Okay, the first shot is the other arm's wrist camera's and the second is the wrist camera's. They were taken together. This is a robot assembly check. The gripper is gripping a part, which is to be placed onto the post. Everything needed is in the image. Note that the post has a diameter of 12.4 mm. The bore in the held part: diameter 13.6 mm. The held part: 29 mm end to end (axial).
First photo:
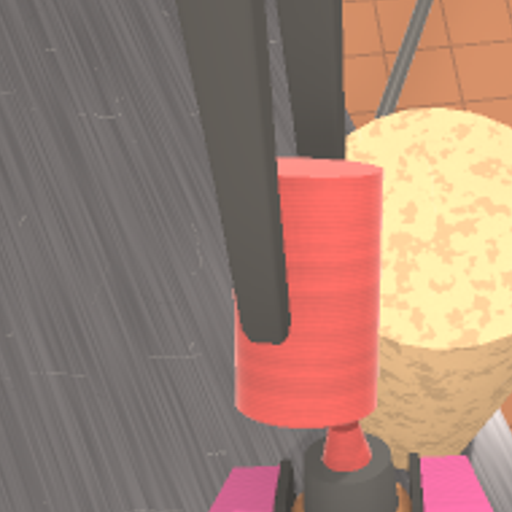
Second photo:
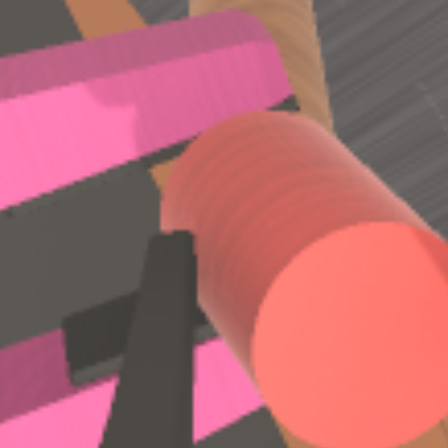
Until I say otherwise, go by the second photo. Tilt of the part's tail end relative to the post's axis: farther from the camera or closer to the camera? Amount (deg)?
farther, 1 degree

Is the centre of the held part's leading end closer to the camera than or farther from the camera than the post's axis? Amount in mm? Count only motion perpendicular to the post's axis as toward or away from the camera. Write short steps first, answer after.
The second photo: leading end at (259, 208), post at (261, 250)
The first photo: leading end at (306, 404), post at (344, 423)
Let g be the gap along the axis, d the offset away from the second photo's camera, and s the offset to the right in the second photo
s ≈ 0.0 mm
In the second photo it looks -3.5 mm out along the axis: 0.35 g + 0.94 d = -3.5
In the first photo it looks 2.8 mm out along the axis: 0.82 g - 0.19 d + 0.53 s = 2.8
Solving: g = 2.3 mm, d = -4.6 mm
Final answer: closer, 4.6 mm

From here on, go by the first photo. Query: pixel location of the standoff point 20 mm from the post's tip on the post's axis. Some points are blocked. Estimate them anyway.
(330, 277)

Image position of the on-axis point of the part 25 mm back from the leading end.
(307, 199)

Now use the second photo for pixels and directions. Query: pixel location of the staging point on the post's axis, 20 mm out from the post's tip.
(265, 343)

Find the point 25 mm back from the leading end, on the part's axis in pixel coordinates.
(354, 319)

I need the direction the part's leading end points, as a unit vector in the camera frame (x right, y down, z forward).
[-0.23, -0.21, 0.95]

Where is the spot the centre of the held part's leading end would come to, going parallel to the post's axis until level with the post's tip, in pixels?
(259, 199)

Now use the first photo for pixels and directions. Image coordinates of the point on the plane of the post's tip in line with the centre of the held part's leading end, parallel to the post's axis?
(308, 419)

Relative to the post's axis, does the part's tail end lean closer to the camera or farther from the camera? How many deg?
farther, 14 degrees

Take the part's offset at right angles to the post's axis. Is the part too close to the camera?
No.

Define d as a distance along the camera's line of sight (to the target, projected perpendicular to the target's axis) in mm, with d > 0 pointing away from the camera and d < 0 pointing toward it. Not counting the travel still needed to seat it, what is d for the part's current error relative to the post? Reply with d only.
1.7

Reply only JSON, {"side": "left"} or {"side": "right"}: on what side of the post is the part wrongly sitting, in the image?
{"side": "left"}

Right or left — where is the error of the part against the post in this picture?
Left
